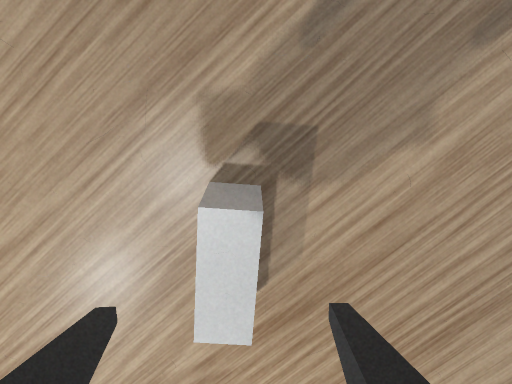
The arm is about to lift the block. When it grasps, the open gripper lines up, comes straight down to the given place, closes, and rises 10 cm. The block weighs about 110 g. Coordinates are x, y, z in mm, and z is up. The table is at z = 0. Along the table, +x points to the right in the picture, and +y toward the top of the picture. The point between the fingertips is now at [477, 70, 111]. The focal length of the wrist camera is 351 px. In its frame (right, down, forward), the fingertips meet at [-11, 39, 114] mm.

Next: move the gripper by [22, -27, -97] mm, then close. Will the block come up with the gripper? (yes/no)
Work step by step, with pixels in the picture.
Open fingertips: [215, 253] and [328, 251]
Their height above the table: 14 mm
Way in: a finger hits the block at [209, 287].
Answer: no

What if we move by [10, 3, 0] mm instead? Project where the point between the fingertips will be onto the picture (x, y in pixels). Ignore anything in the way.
[254, 304]

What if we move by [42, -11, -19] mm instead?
[335, 305]
